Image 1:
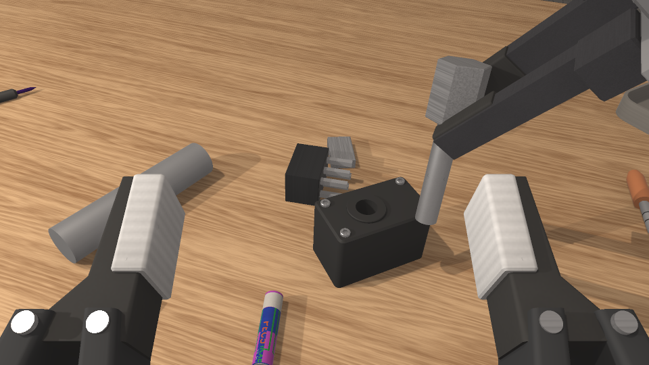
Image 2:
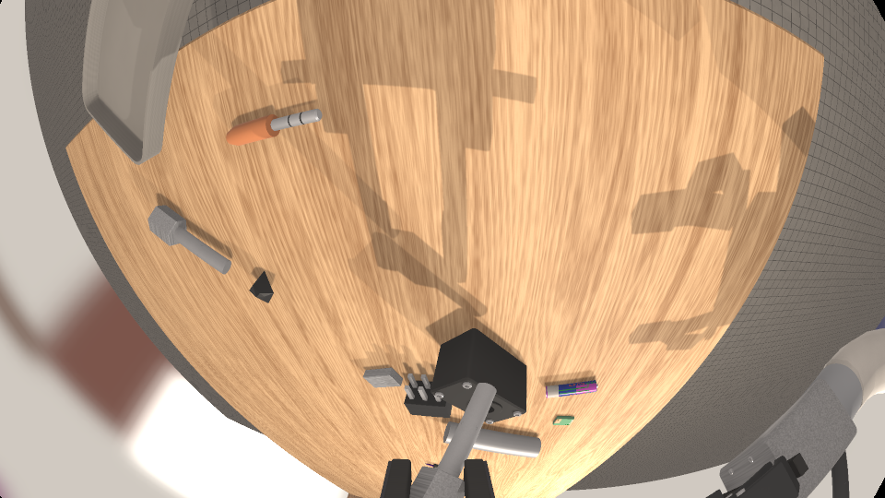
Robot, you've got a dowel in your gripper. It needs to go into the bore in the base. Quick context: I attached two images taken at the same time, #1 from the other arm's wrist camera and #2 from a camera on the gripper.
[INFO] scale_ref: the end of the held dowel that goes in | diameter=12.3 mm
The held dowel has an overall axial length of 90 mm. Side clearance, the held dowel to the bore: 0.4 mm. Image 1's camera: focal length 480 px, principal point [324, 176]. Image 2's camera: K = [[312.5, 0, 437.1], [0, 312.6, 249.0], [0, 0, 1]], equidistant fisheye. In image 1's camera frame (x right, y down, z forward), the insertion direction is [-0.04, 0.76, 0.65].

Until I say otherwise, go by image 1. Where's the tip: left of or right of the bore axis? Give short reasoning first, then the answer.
Tip at [425, 219], bore at [366, 207]
Gap along the axis ≈ 1.7 mm
Pushed straight in, it lands at [425, 221]
Its miss has a component of 60.3 px right
Scale that way ≈ 1.75 px/mm
Offset = 60.3 / 1.75 = 34.5 mm
=> right

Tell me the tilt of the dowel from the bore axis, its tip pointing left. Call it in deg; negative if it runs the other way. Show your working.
Tip at [425, 219]
50 mm back along its center line: [446, 137]
If it were straight, that would be at [443, 148]
The difference has a component of 2.2 px right
At about 2.0 px/mm, that's 2.2 / 2.0 = 1.1 mm
Its tail end leans asin(1.1 / 50) = 1° that way, so its tip points left
=> 1

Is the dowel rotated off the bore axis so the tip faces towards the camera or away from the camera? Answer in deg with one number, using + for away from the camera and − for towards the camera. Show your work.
If it were straight, the dowel would be seen about 47° from end-on
It's seen about 62° from end-on
Its tail end leans 62 - 47 = 15° away from the camera, so its tip points towards the camera
=> -15

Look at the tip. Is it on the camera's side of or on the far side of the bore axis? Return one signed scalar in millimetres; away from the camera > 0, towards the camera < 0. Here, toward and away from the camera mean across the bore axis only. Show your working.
Image 1: tip at [425, 219], bore at [366, 207]
Image 2: tip at [486, 388], bore at [485, 409]
Let g be the gap along the axis, d the offset away from image 1's camera, and s the offset to the right in image 1
s ≈ 34.4 mm
In image 1 it looks -2.1 mm out along the axis: 0.73 g + 0.68 d - 0.06 s = -2.1
In image 2 it looks -0.3 mm across the axis (right is positive): -1.0 d - 0.07 s = -0.3
Solving: g = 1.9 mm, d = -2.1 mm
=> -2.1
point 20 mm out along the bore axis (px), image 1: [370, 181]
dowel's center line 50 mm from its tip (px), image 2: [453, 461]
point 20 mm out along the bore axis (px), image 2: [482, 435]
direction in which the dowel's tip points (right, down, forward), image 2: [0.43, -0.55, 0.72]
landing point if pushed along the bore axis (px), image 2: [487, 385]

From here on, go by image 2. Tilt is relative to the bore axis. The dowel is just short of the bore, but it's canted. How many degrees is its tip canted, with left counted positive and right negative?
-15°

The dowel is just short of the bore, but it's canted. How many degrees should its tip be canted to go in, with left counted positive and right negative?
+15°
